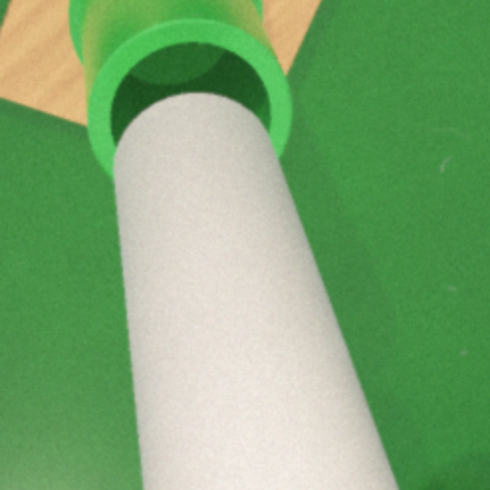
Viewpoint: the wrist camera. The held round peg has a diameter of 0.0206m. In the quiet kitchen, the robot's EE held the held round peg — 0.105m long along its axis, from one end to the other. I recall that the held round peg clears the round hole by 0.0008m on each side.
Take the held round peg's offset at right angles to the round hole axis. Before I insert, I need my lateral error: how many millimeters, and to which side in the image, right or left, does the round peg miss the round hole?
1 mm, left
